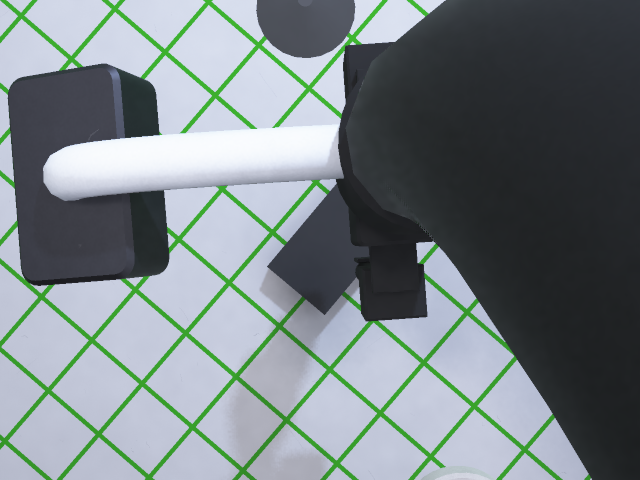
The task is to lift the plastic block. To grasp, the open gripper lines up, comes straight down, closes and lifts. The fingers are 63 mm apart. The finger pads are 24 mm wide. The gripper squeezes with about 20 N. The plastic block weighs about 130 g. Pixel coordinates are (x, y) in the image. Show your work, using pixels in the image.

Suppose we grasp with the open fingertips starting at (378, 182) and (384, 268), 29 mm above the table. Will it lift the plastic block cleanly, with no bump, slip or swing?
Way in: clear.
The fingers overlap it by 2 mm from their tips.
They meet a corner or a slope.
That's too steep for friction to hold.
Answer: No.
